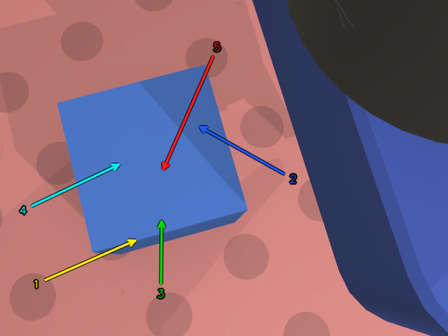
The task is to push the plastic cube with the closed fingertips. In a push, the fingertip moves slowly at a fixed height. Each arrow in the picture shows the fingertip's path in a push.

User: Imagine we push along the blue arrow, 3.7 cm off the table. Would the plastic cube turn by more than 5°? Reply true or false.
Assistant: true

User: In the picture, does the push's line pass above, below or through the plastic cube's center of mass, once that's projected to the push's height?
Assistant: Above it

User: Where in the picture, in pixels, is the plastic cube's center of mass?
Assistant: (157, 170)

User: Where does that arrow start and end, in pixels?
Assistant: From (283, 173) to (200, 127)
